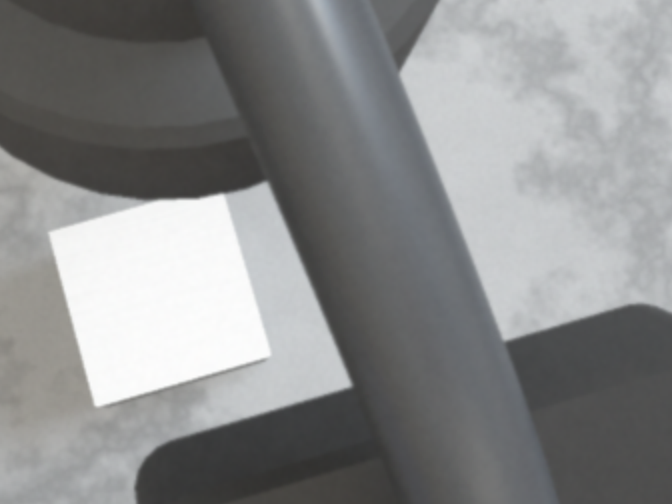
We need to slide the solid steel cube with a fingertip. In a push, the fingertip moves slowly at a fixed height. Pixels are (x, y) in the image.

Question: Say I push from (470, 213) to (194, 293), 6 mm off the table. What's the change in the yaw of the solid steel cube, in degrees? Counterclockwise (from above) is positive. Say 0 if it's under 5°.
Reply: 0
